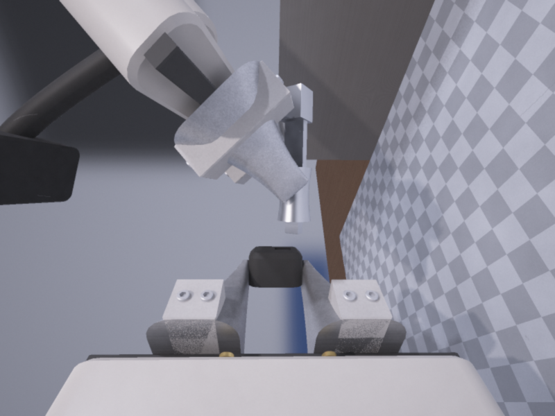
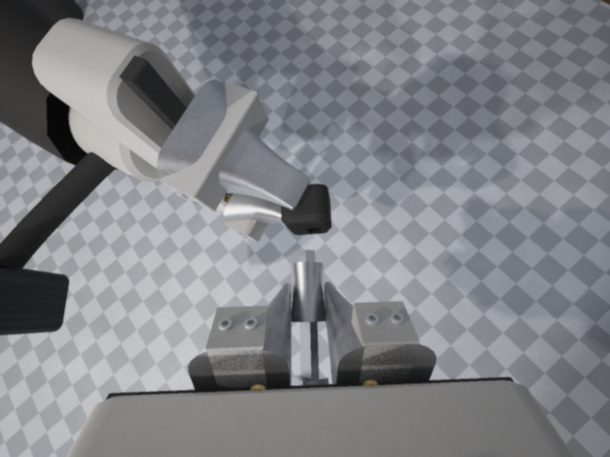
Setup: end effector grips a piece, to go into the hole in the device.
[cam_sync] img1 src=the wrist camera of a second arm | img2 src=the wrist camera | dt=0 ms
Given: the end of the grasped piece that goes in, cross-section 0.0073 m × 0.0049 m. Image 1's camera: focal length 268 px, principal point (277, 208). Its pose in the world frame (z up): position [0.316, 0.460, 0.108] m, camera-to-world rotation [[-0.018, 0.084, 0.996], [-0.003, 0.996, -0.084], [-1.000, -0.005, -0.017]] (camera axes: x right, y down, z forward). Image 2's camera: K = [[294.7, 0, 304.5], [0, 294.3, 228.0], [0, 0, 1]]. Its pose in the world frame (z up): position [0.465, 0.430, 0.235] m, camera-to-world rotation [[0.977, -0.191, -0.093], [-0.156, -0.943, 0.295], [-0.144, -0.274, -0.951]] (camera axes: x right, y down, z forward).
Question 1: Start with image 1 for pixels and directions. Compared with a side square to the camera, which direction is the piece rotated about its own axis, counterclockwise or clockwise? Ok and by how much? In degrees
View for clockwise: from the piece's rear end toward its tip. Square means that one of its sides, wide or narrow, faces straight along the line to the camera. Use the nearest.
Hard to tell from this view: somewhere between 55° clockwise and 23° clockwise. A closer look or another angle would help.
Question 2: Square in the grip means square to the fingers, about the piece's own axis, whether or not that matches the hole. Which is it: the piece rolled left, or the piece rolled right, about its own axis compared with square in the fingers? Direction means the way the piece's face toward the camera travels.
Left
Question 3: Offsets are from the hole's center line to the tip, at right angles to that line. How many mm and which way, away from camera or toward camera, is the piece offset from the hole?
4 mm toward the camera.
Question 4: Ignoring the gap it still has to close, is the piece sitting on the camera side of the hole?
Yes
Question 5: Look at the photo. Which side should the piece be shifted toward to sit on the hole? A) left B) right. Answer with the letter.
A
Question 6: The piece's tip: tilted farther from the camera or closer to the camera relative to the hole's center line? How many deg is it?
0°
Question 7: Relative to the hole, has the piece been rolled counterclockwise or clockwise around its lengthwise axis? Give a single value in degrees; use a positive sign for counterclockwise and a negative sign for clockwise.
-35
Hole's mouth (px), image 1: (282, 248)
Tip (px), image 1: (293, 233)
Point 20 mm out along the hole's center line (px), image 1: (283, 209)
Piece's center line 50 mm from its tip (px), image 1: (295, 131)
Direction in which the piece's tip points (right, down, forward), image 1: [-0.02, 1.00, 0.06]
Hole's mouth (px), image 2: (313, 230)
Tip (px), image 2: (306, 251)
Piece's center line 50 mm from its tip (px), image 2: (309, 364)
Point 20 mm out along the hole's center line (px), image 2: (315, 273)
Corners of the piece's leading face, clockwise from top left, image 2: (298, 252), (305, 249), (314, 250), (308, 253)
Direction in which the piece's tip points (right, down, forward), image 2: [-0.02, -0.96, 0.27]
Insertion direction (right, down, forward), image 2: [-0.03, -0.96, 0.27]
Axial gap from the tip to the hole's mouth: 9 mm
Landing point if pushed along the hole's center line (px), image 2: (306, 233)
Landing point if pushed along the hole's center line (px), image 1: (293, 250)
